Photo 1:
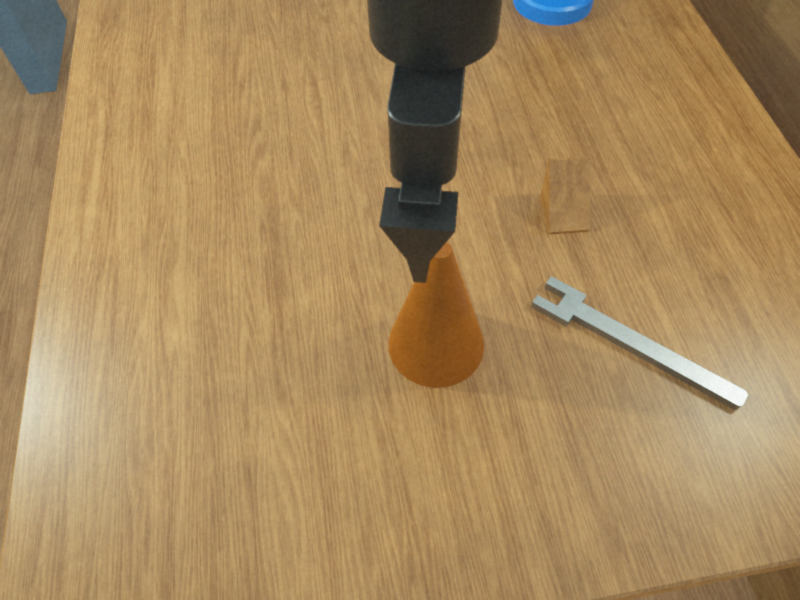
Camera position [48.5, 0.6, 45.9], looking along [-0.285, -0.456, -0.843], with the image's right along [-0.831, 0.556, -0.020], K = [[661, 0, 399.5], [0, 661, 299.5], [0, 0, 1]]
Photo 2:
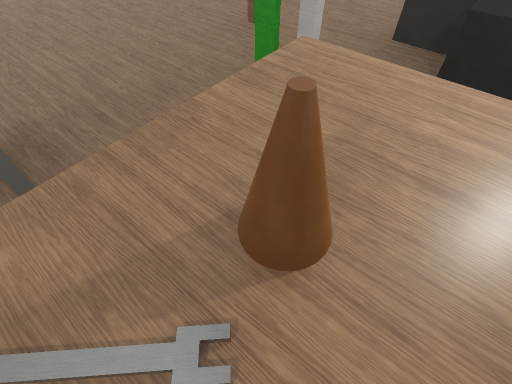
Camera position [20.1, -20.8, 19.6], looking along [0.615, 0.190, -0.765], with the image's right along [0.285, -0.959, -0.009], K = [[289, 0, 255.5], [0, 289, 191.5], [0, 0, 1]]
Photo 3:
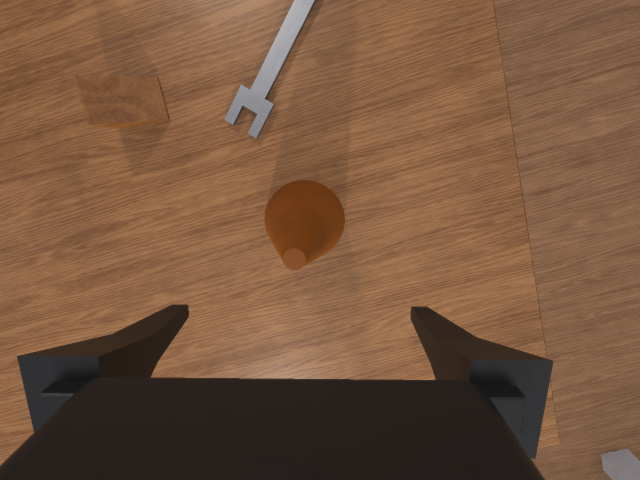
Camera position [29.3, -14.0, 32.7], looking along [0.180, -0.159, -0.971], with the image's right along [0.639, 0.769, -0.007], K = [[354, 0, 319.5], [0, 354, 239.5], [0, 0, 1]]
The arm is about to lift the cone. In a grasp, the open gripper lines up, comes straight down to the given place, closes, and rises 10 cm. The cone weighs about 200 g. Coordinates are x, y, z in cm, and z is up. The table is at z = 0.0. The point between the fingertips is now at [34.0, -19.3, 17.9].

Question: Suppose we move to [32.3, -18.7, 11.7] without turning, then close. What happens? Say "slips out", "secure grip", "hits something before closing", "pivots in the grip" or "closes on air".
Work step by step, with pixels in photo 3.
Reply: Open fingertips: [212, 242] and [376, 243]
Their height above the table: 11.7 cm
Way in: clear.
The fingers overlap it by 0.7 cm from their tips.
They meet a corner or a slope.
That's too steep for friction to hold.
Answer: slips out

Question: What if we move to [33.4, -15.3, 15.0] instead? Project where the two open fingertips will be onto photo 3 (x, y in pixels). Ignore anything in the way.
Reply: [256, 233] and [452, 234]

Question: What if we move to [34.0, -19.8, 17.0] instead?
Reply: [188, 308] and [397, 309]
